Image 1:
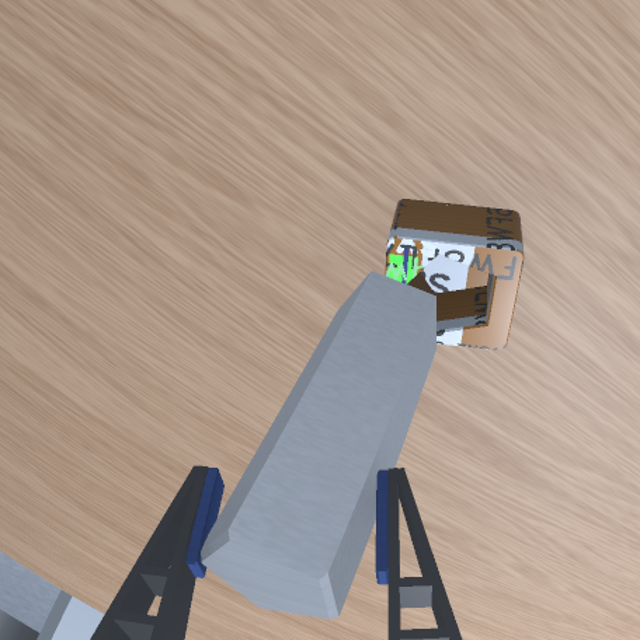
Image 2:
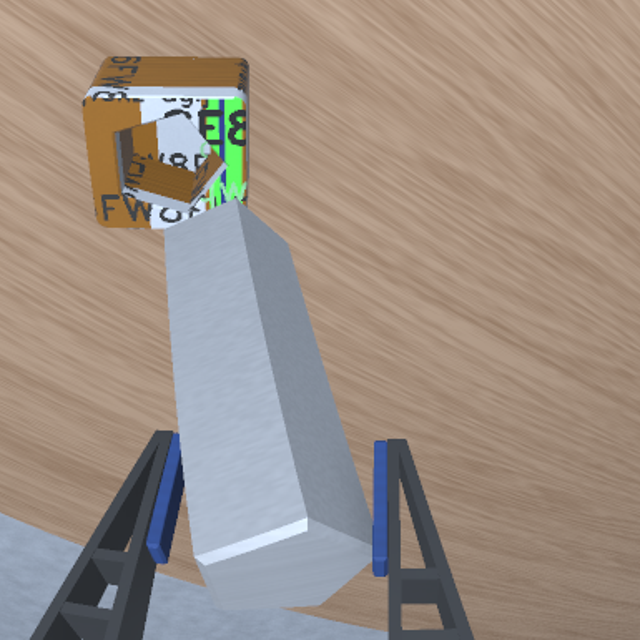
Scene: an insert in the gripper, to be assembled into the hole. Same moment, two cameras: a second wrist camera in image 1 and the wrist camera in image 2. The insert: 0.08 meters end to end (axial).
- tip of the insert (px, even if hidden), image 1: [392, 314]
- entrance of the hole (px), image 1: [449, 297]
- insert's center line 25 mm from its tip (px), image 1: [363, 379]
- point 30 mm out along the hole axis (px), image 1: [443, 366]
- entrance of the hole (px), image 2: [166, 166]
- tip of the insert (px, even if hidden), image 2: [222, 249]
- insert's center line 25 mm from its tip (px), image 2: [235, 326]
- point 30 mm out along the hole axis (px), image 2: [149, 242]
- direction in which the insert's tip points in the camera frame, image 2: [-0.27, -0.48, 0.83]
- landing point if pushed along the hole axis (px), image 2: [226, 195]
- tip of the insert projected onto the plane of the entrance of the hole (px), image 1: [402, 269]
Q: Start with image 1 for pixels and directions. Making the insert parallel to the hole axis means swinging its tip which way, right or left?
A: left
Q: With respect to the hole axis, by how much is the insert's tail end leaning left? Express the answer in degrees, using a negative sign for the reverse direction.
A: +8
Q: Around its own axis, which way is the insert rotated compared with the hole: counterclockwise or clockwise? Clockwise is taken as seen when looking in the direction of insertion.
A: counterclockwise
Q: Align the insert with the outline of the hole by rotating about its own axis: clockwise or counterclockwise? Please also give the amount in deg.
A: clockwise, 5°
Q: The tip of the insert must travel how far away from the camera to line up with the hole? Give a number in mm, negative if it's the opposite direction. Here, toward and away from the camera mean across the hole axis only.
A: +8
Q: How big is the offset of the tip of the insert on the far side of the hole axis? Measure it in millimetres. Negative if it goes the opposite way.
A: -8
